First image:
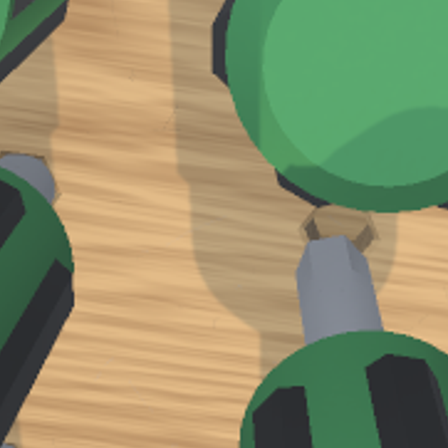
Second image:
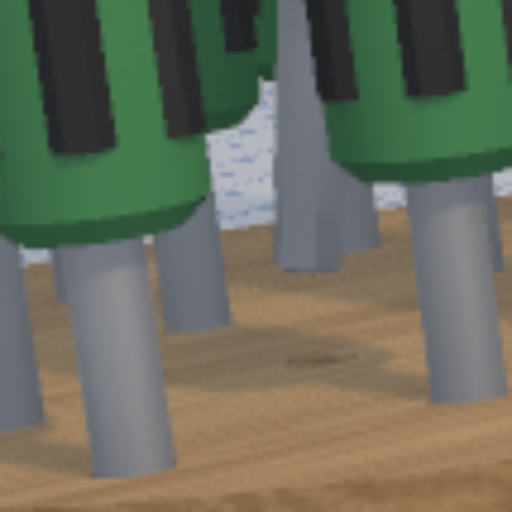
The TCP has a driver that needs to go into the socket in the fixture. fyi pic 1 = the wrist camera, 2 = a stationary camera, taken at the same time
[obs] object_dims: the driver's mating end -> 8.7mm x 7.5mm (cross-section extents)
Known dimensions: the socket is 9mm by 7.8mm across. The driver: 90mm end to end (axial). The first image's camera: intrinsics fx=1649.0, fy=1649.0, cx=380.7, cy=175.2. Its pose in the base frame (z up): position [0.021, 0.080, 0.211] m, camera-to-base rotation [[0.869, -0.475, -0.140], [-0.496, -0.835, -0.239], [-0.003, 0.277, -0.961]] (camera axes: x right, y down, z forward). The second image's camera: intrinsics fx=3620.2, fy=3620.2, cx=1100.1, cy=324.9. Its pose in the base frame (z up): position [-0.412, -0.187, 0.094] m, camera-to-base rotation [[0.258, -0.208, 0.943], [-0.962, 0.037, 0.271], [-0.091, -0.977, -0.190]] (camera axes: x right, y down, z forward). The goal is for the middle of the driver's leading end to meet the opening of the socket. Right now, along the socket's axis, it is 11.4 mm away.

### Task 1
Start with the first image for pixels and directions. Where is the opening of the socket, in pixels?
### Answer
[339, 235]
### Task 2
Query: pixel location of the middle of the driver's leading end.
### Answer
[330, 264]
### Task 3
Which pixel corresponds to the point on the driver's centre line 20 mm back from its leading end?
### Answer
[346, 344]
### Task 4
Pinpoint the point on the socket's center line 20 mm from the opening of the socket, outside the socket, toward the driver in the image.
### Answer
[334, 289]
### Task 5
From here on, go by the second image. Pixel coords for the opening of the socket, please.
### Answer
[324, 357]
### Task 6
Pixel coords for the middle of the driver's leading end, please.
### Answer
[307, 268]
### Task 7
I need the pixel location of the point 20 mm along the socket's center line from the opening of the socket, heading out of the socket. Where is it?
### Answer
[303, 198]
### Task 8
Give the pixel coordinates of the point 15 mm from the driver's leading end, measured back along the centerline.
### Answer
[310, 147]
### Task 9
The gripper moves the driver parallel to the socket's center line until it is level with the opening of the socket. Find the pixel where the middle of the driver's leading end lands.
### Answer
[319, 359]
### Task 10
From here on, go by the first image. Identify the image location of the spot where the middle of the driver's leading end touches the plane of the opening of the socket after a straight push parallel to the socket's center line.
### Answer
[333, 234]
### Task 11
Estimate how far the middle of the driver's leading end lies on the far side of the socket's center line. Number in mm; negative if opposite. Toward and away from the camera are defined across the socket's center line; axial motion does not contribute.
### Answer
0.0
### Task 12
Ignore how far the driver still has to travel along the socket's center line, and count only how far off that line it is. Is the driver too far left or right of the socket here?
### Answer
left
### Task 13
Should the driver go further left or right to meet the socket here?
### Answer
right
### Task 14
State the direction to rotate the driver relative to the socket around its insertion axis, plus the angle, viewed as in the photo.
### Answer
clockwise, 17.8°
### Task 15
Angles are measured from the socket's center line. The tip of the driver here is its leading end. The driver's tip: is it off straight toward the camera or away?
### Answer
Toward, by 6.0°.
